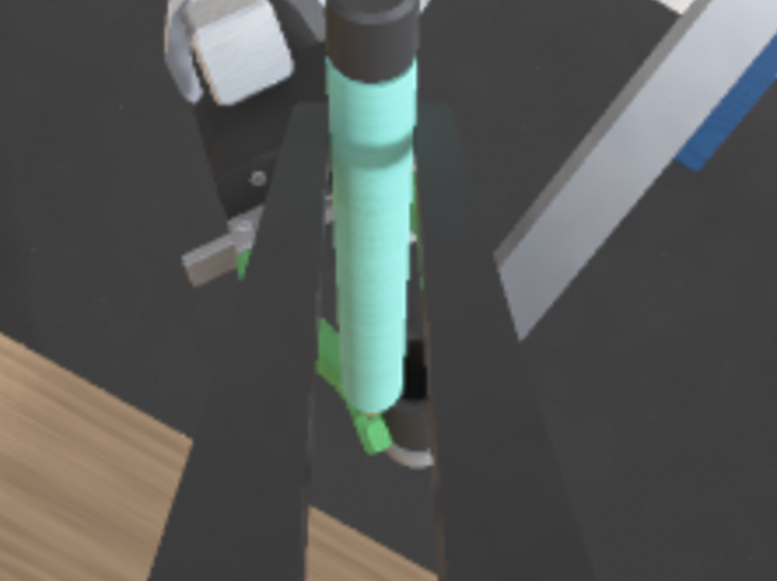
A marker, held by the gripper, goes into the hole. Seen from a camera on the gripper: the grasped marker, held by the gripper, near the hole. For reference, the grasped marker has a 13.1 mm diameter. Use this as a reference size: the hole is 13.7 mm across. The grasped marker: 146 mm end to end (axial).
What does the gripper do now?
Swing the marker's tail end 4° left and 4° to the near side, pivoting on its leading end. Shift the marker 11.0 mm right and 9.8 mm to the far side. Then guide it straight in.
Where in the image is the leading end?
(371,416)
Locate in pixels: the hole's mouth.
(413,367)
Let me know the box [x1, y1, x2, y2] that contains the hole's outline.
[384, 337, 442, 399]
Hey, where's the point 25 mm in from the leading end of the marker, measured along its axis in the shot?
(371,369)
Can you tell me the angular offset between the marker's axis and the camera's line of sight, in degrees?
20
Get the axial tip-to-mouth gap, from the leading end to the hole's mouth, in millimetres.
2.8
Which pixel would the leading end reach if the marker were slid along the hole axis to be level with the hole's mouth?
(372,420)
